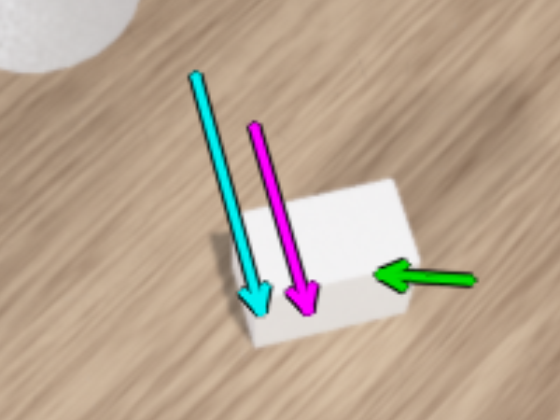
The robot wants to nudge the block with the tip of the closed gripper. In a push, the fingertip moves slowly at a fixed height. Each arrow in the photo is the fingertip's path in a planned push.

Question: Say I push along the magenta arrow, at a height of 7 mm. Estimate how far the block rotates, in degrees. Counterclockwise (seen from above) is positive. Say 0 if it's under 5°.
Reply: 48
